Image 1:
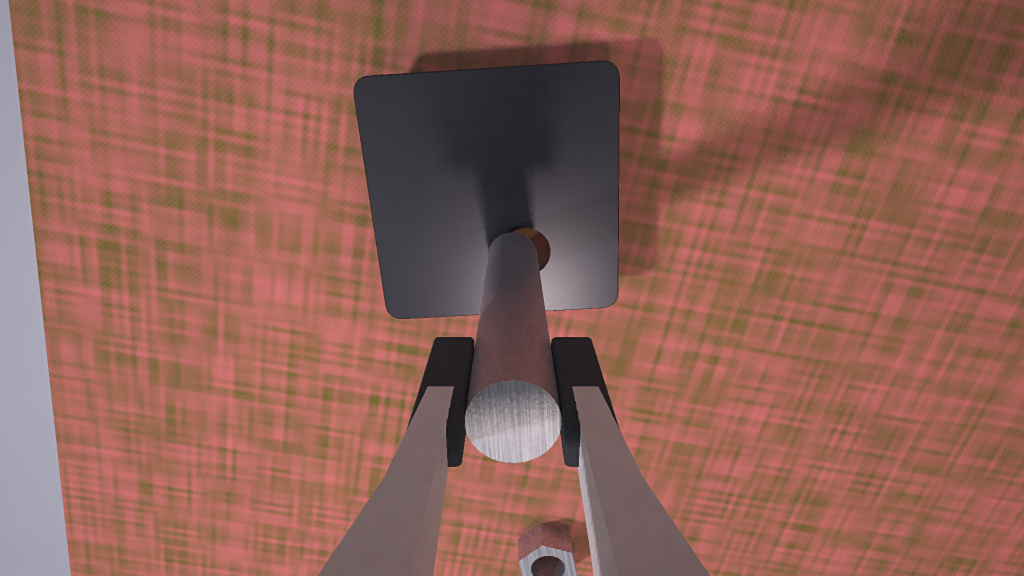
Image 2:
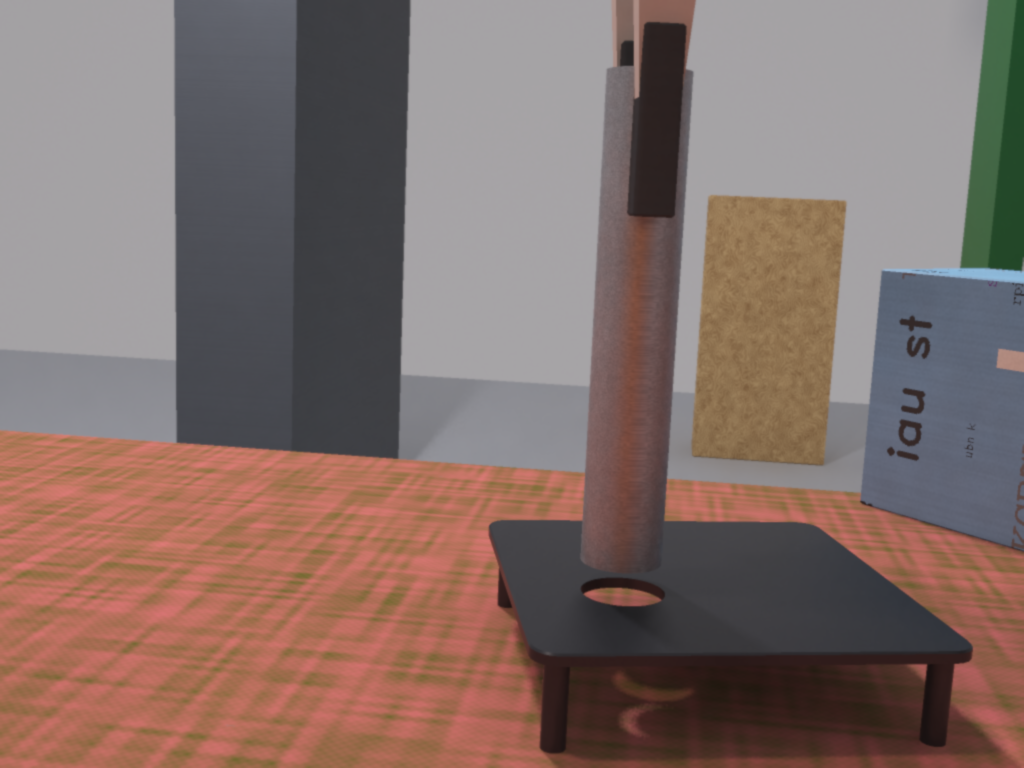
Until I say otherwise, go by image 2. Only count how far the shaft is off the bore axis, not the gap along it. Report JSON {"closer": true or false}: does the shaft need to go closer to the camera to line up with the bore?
{"closer": true}
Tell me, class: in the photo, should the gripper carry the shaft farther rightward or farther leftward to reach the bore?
It should carry it farther rightward.
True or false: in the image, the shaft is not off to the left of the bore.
False
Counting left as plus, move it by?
-0.8 mm
